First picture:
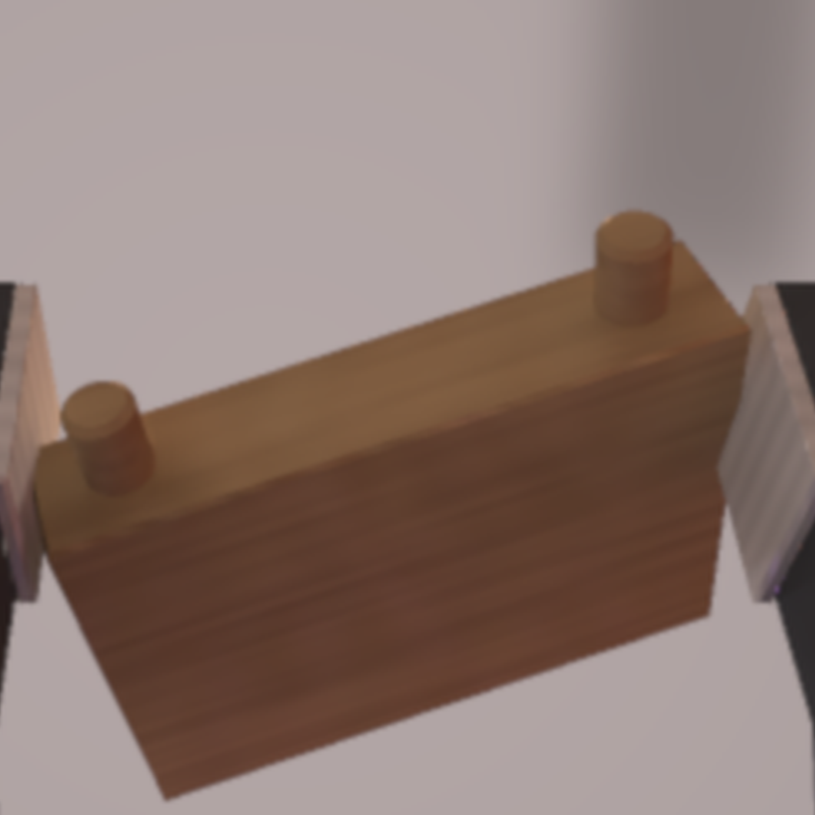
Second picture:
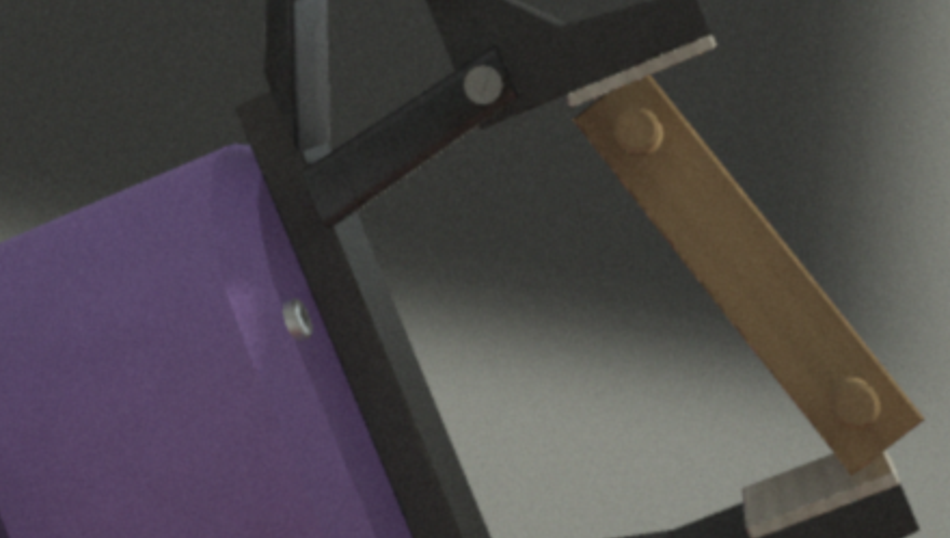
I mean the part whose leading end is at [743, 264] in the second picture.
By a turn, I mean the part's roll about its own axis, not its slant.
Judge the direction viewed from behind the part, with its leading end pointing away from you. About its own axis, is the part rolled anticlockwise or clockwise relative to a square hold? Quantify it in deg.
clockwise, 16°
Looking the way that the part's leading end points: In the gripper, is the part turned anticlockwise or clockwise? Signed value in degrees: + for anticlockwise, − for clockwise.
-16
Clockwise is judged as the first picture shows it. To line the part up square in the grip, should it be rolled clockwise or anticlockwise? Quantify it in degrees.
clockwise, 16°
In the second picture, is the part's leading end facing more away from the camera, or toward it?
toward
